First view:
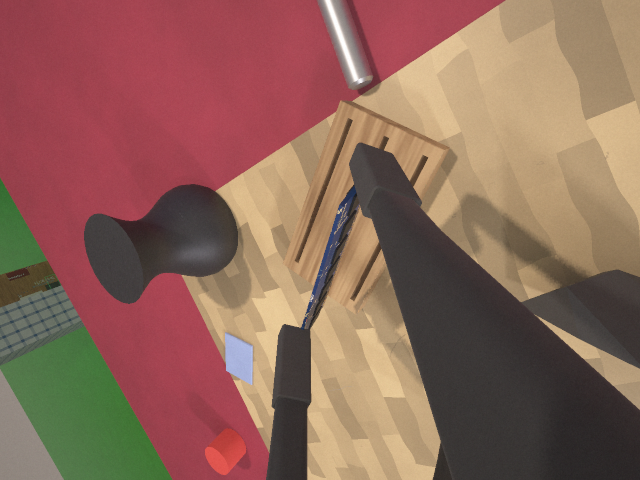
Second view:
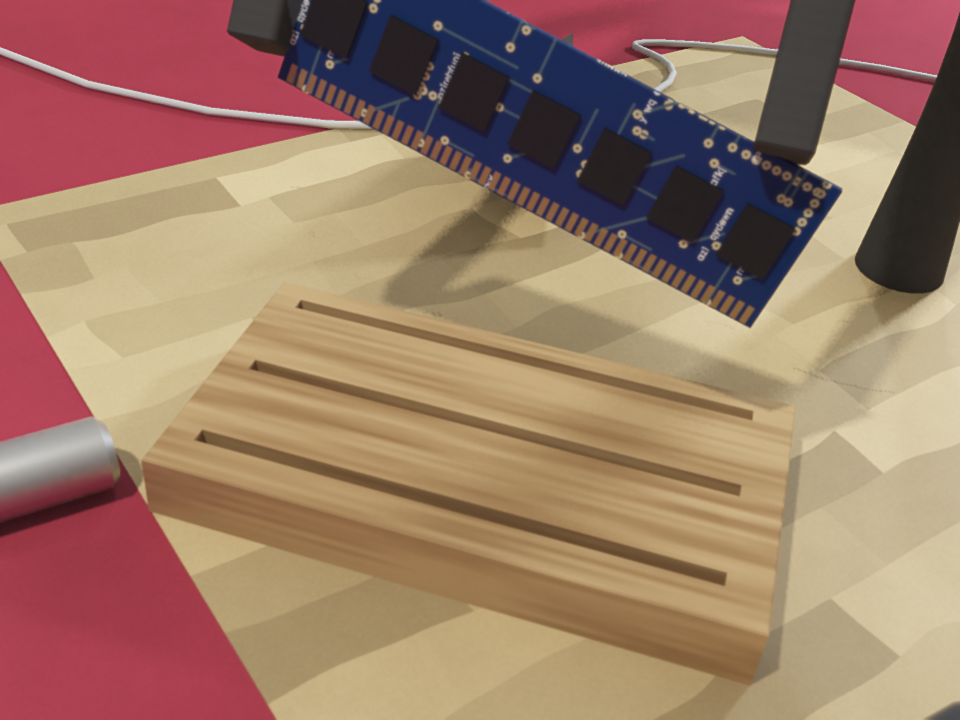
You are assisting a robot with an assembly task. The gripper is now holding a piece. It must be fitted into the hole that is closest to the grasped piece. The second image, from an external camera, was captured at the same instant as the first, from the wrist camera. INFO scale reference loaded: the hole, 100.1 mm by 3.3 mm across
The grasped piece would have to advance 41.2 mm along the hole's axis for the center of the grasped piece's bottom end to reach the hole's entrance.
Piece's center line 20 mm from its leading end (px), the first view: (324, 276)

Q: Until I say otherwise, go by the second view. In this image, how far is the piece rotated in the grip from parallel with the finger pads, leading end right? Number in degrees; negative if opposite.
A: -17

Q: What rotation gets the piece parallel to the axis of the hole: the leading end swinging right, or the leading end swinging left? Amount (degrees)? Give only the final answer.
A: 18° right

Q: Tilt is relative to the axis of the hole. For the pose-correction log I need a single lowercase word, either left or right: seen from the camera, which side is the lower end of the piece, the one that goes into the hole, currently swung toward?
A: left
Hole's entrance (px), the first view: (384, 236)
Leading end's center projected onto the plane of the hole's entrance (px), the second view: (494, 374)
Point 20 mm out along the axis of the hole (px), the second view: (526, 279)
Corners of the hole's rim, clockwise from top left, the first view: (421, 156), (427, 159), (354, 300), (350, 297)

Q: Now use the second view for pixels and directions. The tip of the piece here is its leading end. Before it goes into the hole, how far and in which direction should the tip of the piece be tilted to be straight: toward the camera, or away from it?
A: 5° away from the camera
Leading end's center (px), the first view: (343, 248)

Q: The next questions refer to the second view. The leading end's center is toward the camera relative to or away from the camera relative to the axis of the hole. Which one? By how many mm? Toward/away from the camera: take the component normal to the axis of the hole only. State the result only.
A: 7 mm toward
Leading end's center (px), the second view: (513, 201)

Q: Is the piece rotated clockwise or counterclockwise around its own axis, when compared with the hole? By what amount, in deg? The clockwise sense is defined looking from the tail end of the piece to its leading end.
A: 1° clockwise

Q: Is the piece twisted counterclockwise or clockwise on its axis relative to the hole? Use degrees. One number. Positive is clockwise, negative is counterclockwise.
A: 1
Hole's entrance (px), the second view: (516, 357)
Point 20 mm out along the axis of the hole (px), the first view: (370, 247)
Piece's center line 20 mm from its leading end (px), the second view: (560, 106)
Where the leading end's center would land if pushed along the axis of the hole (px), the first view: (375, 226)

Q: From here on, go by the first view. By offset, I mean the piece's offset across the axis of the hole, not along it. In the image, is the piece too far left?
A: Yes

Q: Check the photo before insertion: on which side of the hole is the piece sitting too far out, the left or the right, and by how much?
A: The left, 6 mm
